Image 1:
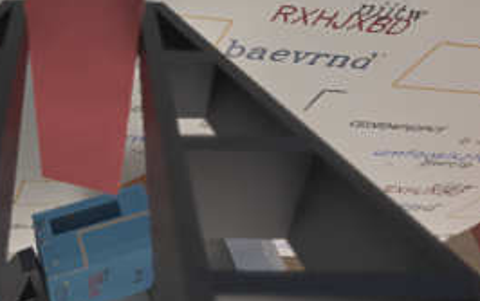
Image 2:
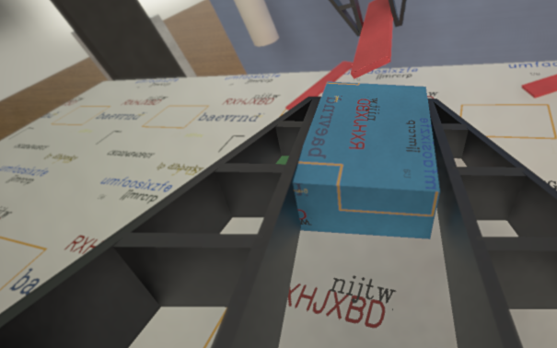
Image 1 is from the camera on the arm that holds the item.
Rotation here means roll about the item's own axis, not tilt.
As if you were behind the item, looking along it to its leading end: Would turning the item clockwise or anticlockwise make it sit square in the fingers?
anticlockwise

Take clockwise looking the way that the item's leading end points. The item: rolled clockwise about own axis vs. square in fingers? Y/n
yes

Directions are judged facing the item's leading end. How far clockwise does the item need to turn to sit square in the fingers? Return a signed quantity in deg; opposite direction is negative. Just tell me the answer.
14

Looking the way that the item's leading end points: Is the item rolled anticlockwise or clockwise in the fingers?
clockwise
